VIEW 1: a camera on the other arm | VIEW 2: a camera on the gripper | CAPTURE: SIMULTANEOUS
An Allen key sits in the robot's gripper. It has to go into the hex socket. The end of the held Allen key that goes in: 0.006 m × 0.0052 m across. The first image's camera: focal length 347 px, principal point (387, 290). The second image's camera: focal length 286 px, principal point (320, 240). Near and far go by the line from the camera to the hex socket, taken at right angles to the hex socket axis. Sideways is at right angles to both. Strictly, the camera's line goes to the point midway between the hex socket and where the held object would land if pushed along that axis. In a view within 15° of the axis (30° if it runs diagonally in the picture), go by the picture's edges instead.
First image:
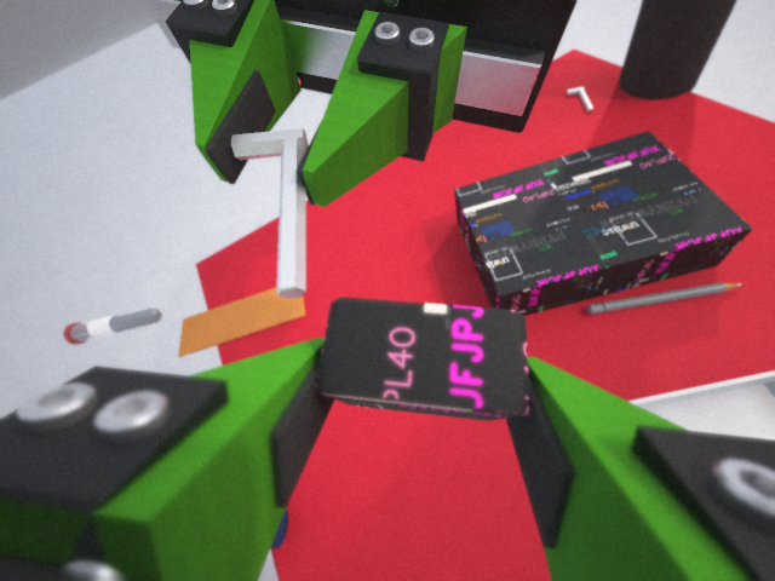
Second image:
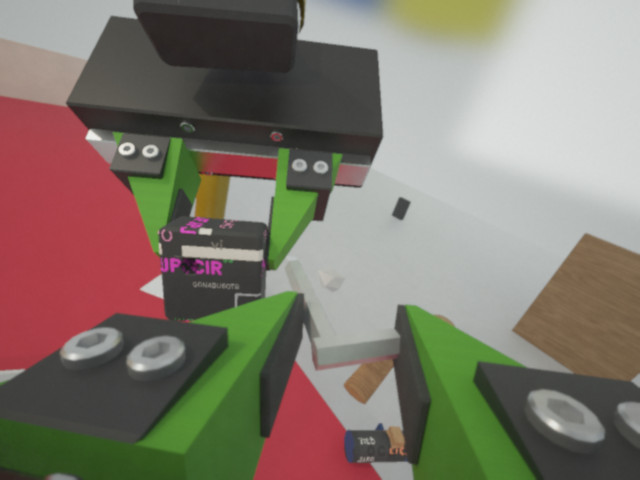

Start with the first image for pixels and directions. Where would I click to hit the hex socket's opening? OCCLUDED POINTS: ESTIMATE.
(459, 326)
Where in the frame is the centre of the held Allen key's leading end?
(291, 294)
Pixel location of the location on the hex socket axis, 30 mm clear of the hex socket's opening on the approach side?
(463, 200)
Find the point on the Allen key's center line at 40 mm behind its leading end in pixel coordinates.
(293, 145)
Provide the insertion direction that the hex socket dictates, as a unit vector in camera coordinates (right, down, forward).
[-0.11, 0.92, -0.37]
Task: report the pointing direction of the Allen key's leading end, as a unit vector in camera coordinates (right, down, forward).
[0.09, 0.92, -0.39]
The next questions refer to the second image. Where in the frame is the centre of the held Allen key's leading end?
(293, 267)
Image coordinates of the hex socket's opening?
(189, 266)
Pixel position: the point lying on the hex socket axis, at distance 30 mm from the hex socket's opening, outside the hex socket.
(139, 317)
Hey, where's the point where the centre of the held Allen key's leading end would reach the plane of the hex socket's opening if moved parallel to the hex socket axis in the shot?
(293, 263)
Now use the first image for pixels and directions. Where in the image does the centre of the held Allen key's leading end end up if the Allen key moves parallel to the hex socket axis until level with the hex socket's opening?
(288, 307)
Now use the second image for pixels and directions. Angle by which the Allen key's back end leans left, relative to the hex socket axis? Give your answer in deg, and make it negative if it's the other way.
-11
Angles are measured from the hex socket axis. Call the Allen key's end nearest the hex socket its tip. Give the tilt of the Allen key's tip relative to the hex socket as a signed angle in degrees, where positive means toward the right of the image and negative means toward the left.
-11°
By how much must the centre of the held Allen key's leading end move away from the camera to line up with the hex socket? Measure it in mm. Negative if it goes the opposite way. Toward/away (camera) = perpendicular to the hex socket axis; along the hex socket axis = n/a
17.0
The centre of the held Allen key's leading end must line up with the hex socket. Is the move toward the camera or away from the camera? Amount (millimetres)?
Away, 17.0 mm
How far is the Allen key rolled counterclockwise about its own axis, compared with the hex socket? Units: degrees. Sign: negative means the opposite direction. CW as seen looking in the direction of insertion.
2
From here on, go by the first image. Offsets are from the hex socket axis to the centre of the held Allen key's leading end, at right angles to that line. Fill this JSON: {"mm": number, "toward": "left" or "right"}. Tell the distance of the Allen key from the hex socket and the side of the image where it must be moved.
{"mm": 34.3, "toward": "right"}
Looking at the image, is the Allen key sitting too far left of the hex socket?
Yes
